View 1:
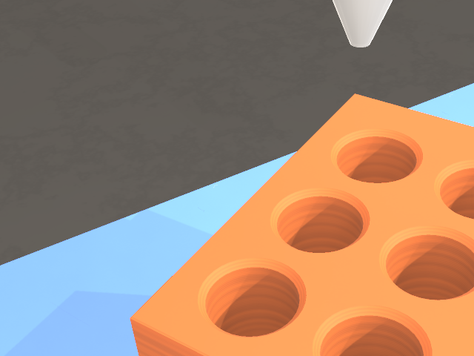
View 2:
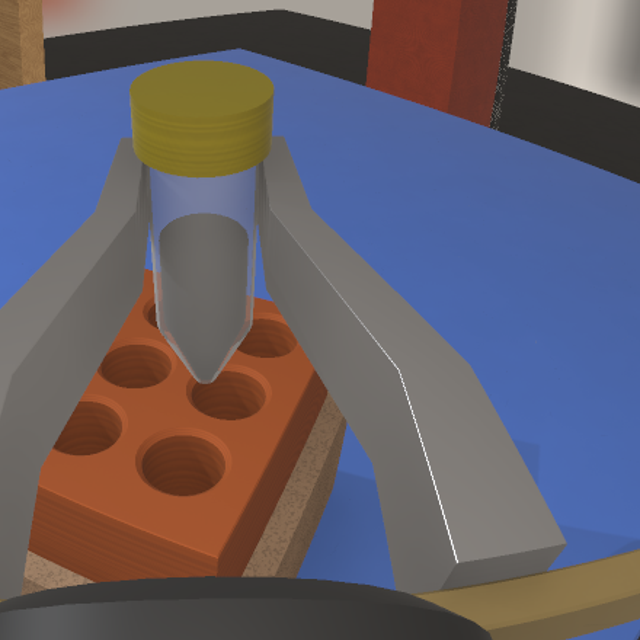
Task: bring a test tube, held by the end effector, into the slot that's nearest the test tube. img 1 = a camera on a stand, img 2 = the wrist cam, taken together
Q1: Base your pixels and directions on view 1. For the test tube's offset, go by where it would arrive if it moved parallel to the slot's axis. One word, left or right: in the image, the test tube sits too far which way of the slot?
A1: left
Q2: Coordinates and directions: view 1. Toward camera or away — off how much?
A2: 4.7 mm away from the camera.
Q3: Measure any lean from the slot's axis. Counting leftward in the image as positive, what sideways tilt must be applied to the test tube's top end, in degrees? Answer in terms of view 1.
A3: 2°
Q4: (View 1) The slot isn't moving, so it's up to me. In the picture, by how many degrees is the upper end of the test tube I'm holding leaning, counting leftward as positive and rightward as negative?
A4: -2°
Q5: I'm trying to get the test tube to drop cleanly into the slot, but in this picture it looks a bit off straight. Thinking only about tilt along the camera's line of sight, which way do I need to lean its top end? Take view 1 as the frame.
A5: Toward the camera
